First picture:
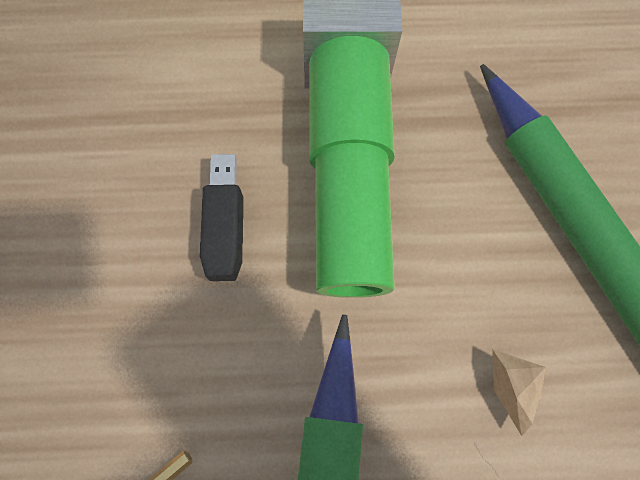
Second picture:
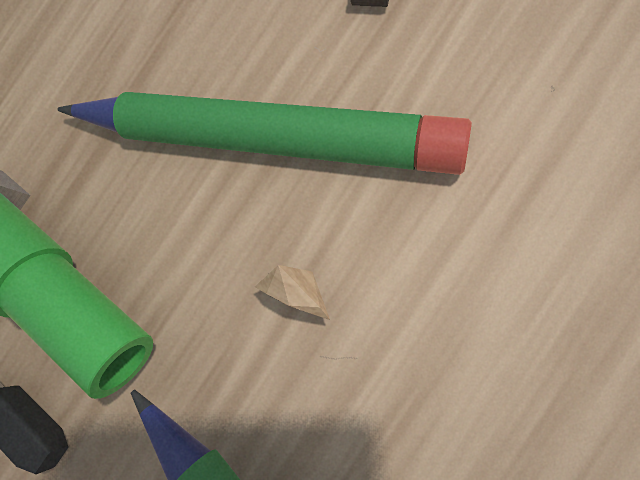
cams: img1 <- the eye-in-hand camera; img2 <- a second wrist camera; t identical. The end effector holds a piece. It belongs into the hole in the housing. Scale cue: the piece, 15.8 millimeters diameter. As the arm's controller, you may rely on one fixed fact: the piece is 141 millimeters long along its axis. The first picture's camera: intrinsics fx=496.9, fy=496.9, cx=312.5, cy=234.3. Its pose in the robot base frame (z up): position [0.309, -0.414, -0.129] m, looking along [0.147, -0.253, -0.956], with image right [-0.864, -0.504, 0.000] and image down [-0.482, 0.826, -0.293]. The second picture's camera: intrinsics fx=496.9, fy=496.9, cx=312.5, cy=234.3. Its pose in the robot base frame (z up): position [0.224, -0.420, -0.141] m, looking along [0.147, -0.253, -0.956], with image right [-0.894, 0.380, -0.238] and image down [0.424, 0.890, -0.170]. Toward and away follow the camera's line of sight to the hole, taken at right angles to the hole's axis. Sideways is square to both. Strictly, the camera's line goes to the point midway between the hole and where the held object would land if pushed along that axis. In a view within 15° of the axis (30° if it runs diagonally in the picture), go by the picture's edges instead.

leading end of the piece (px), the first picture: (344,315)
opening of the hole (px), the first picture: (355,291)
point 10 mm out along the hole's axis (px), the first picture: (355,325)
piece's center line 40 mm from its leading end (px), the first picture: (329,465)
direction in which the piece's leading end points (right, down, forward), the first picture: [0.12, -0.93, 0.34]
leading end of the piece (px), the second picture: (132,391)
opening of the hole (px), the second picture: (123,367)
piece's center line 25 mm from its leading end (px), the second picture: (184,460)
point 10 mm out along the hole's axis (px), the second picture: (146,389)
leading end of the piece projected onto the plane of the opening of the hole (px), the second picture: (116,376)
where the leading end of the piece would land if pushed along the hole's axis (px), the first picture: (344,291)

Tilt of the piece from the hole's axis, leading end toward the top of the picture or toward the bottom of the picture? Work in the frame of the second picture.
up

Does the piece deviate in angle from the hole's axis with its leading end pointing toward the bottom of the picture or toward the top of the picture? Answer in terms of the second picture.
up

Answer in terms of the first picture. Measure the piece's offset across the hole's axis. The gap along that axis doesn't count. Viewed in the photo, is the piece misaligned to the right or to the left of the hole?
Left

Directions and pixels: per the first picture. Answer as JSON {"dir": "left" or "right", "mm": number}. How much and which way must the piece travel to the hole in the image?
{"dir": "right", "mm": 3}
